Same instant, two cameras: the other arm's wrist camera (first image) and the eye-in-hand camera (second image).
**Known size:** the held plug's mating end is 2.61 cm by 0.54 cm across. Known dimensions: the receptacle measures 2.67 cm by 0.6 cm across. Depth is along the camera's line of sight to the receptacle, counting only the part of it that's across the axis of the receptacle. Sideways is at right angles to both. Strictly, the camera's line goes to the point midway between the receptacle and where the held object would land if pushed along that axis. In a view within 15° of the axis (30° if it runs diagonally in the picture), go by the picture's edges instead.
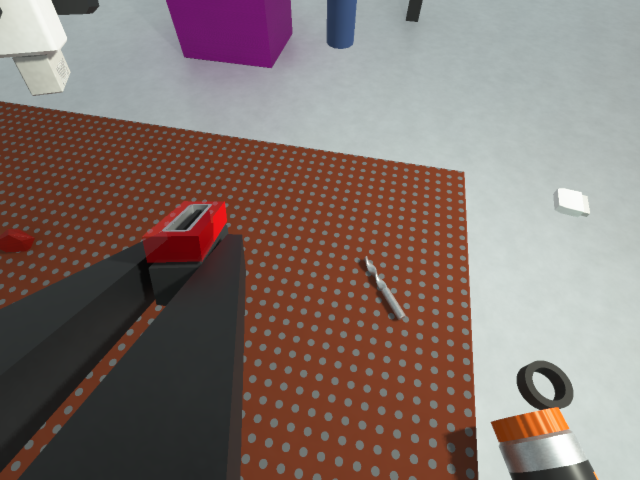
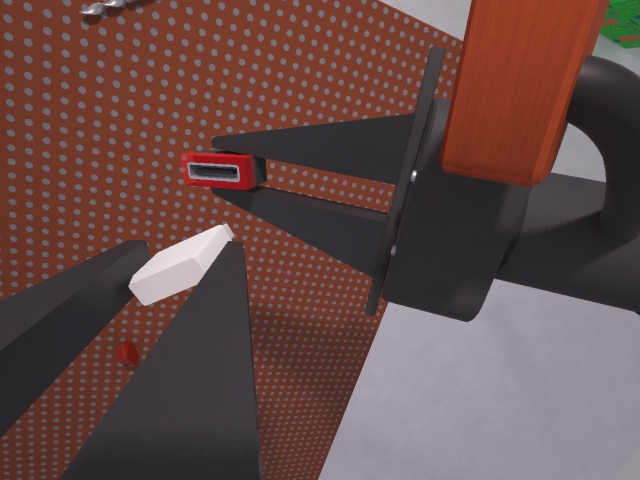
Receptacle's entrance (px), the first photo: (189, 216)
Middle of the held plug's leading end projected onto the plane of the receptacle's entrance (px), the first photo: (96, 237)
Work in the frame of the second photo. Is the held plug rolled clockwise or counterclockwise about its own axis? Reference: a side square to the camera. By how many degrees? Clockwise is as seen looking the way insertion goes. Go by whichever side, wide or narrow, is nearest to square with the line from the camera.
22° clockwise
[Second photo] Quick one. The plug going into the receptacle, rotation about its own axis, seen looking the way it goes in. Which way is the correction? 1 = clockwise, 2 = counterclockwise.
1
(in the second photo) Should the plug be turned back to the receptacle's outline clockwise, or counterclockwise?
clockwise
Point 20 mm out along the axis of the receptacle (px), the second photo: (187, 179)
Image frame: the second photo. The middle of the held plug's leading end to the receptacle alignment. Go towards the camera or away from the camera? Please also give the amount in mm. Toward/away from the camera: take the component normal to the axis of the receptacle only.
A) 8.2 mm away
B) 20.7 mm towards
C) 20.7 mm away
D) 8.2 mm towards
A
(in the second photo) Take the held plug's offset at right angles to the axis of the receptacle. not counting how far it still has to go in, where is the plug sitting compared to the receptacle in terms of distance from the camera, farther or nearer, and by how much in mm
nearer, 8.2 mm
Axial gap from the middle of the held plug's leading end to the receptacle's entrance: 38.4 mm
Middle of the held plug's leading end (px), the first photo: (54, 83)
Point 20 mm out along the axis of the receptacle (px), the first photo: (180, 154)
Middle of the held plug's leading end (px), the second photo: (202, 241)
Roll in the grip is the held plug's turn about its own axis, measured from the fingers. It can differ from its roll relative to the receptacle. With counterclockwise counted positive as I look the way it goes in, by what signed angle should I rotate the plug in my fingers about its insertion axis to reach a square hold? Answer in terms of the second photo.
-25°
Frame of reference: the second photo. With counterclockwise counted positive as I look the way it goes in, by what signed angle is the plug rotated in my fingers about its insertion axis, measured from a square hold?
25°
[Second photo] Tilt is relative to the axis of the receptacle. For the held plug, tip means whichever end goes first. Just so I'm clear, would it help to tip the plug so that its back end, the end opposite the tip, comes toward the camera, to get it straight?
No
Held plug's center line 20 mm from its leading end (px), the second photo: (181, 266)
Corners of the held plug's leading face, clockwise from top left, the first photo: (46, 75), (71, 72), (63, 92), (31, 96)
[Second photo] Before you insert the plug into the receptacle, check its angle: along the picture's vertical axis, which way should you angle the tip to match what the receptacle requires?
Down
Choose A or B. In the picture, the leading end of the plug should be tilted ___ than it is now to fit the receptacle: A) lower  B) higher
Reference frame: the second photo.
A
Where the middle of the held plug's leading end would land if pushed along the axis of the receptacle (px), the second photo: (249, 214)
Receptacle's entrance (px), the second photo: (213, 172)
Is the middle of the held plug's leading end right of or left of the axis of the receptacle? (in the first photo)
Left
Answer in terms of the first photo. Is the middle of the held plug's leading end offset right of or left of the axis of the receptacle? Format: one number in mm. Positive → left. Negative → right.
25.7
